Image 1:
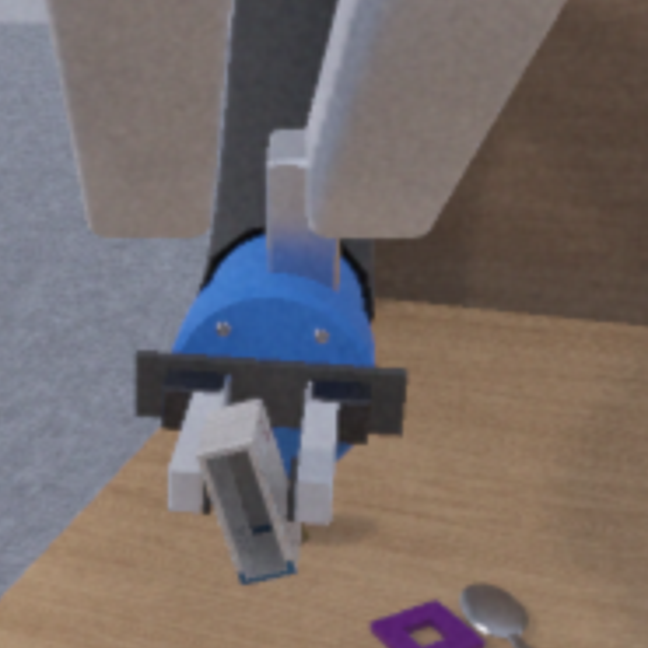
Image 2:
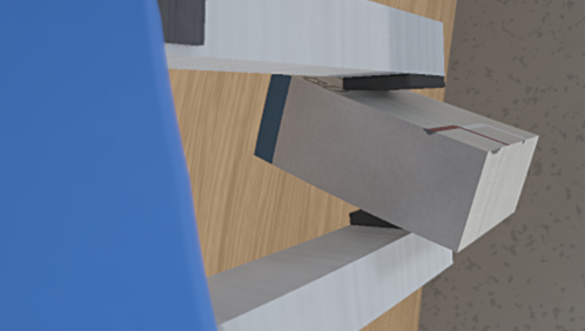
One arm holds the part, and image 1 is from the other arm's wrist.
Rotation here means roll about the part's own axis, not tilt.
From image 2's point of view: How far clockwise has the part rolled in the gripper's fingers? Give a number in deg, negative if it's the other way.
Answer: 20
